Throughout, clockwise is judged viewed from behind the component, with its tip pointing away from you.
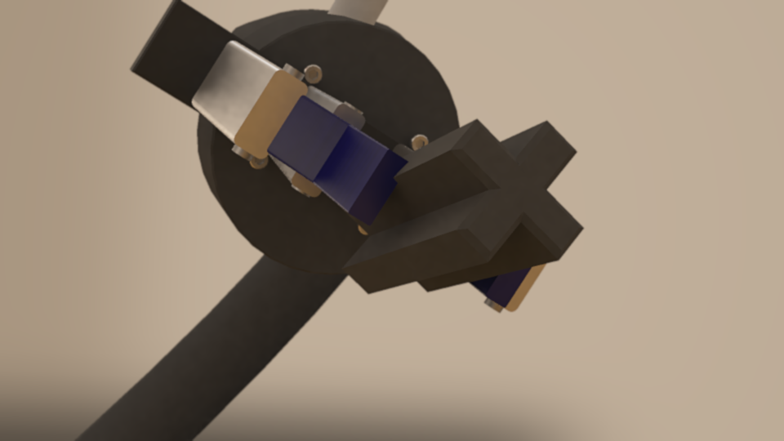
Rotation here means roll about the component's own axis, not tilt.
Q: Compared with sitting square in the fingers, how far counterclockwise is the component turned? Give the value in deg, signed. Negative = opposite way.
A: 16

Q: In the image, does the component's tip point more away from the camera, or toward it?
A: Toward
